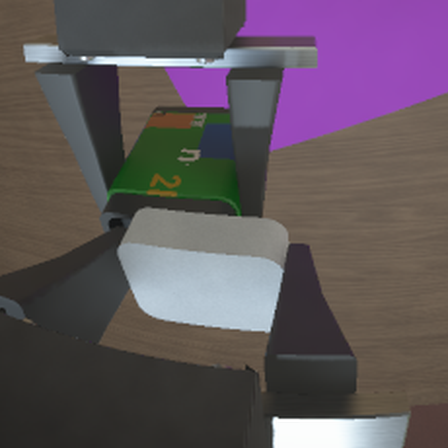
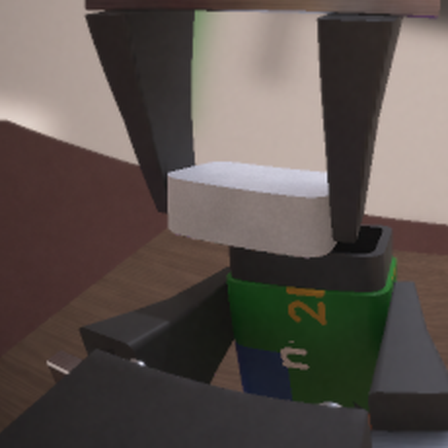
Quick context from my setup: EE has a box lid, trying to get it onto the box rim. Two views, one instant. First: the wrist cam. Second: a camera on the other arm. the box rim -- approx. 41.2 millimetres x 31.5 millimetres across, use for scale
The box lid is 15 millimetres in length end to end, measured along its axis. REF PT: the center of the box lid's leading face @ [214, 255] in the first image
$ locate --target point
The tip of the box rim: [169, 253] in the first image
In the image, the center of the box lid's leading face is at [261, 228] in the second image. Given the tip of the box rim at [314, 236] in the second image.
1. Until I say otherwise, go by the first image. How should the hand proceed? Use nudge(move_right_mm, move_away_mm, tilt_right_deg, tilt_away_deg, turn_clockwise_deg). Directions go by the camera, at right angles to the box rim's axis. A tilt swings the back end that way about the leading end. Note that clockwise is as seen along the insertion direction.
nudge(-13.1, 7.0, 3, 1, 0)

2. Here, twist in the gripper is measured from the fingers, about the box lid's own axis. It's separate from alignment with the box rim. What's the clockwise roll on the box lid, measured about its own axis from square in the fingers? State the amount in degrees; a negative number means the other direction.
0
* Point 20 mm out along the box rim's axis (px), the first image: [155, 304]
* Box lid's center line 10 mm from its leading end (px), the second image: [261, 194]
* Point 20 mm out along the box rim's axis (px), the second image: [312, 165]
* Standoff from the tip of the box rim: 2 mm
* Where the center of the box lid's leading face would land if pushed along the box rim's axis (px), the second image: [261, 234]
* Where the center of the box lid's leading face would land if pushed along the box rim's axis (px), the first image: [214, 251]
